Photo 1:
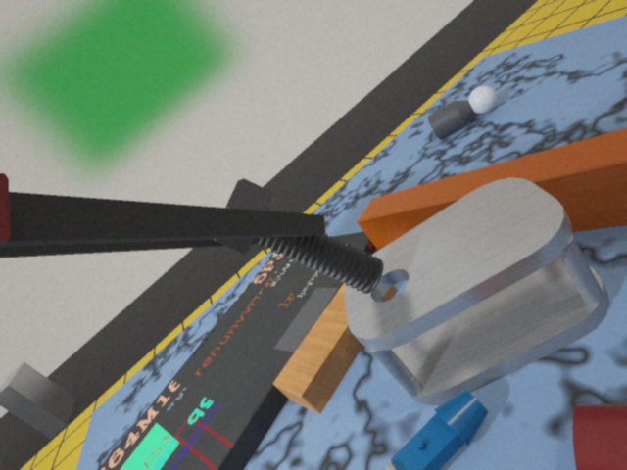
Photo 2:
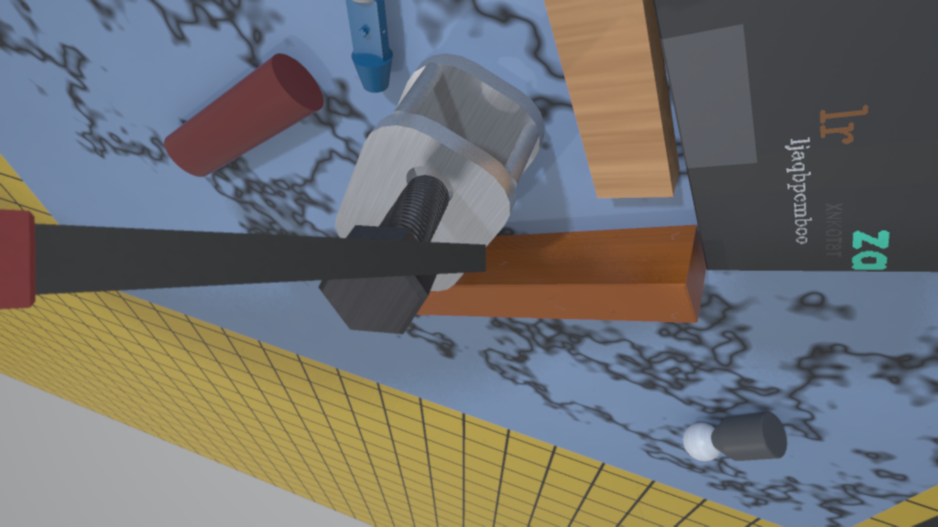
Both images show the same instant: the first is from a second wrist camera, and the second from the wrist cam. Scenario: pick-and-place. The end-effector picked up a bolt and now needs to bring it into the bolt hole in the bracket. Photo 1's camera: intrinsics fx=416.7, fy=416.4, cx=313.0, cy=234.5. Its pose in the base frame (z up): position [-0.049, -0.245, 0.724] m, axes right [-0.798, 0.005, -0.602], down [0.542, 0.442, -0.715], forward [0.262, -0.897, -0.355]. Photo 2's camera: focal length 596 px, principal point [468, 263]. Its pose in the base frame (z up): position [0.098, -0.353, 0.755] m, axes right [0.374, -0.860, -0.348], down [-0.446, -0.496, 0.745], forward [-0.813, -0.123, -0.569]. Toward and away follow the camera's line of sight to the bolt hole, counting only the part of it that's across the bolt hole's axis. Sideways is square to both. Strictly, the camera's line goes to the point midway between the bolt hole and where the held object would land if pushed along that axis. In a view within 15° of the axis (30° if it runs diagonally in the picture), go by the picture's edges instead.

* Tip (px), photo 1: [373, 276]
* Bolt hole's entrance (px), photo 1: [389, 285]
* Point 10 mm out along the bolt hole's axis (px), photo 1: [371, 262]
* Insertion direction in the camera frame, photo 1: [0.60, 0.72, 0.36]
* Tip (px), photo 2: [427, 195]
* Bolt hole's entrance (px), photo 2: [429, 185]
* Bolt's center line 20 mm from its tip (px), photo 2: [408, 228]
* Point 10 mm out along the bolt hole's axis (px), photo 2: [414, 212]
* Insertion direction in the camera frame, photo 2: [0.35, -0.74, 0.57]
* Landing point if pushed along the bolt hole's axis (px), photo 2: [434, 182]
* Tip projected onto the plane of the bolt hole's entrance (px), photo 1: [382, 287]
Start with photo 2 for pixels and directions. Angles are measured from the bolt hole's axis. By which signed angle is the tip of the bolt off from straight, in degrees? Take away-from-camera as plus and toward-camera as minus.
+26°
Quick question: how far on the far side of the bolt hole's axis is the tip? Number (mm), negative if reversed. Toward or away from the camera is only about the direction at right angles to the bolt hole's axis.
-2
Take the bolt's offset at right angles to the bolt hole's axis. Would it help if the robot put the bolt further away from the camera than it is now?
Yes
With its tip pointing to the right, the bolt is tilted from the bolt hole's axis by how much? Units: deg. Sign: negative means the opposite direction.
0
